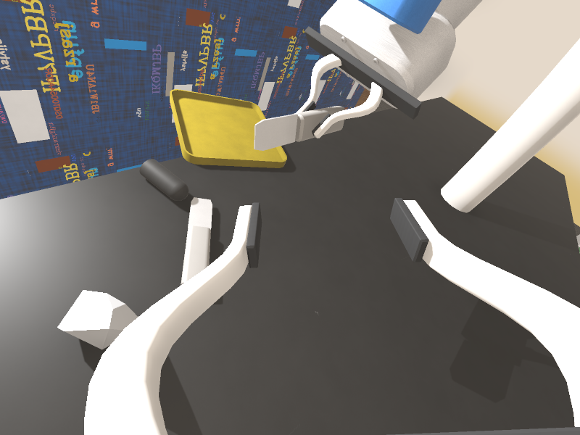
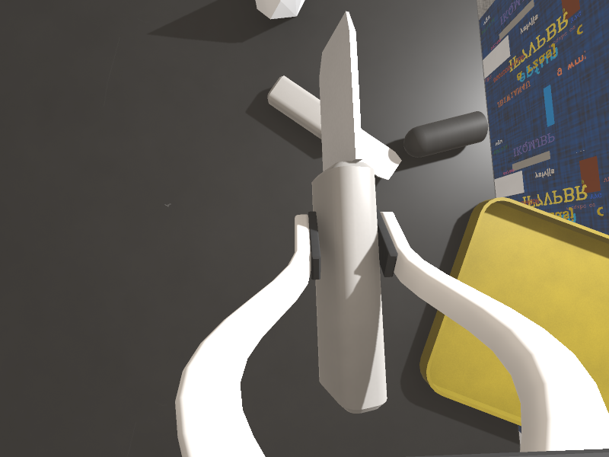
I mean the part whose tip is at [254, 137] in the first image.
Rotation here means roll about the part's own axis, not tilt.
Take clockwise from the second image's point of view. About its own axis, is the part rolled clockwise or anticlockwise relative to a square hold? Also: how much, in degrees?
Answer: 19° clockwise
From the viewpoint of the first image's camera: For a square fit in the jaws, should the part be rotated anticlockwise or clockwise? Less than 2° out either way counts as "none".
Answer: clockwise
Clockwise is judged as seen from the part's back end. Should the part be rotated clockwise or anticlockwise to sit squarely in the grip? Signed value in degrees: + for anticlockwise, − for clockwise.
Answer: 19
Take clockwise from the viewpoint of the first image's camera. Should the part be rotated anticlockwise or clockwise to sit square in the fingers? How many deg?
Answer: 19° clockwise
